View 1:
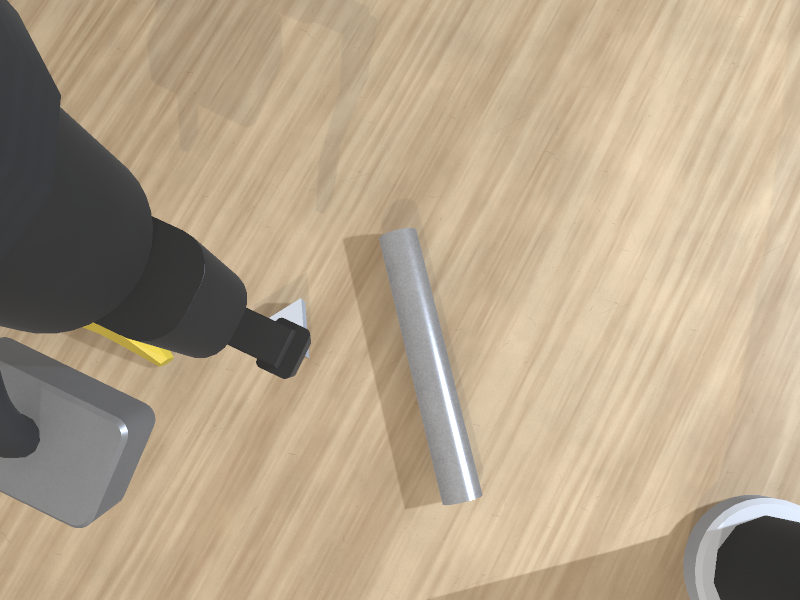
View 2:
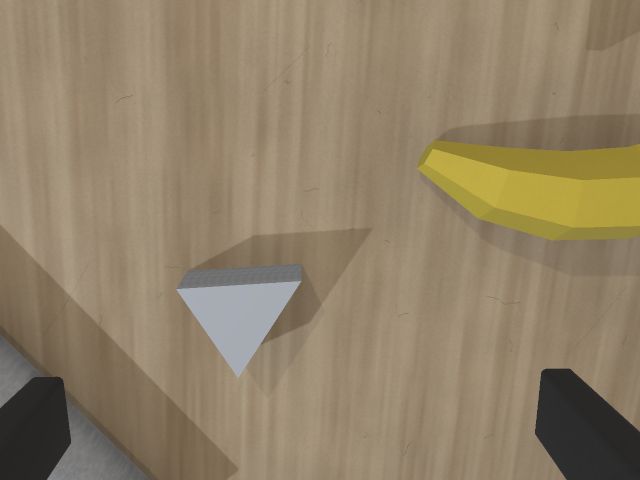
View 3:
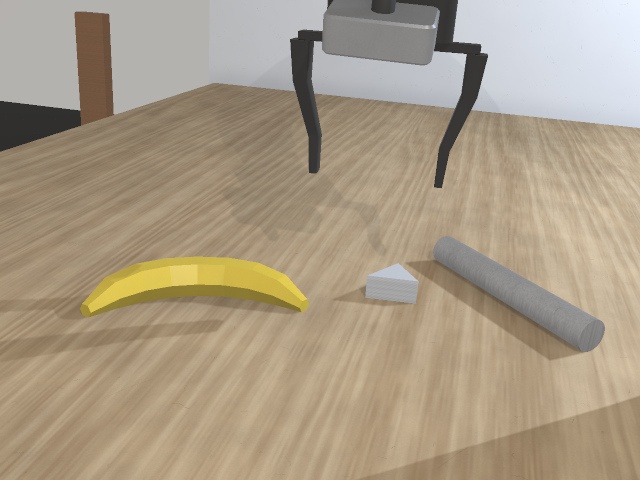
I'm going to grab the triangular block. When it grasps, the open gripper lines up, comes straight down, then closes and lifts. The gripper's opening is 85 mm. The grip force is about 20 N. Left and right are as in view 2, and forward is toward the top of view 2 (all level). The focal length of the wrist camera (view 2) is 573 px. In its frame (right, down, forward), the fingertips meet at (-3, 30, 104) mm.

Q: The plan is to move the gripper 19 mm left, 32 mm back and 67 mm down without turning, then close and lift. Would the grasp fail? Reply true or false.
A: true

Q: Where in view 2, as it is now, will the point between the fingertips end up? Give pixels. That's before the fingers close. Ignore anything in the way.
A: (243, 383)

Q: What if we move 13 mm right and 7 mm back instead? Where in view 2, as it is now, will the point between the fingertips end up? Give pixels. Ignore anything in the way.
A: (374, 439)
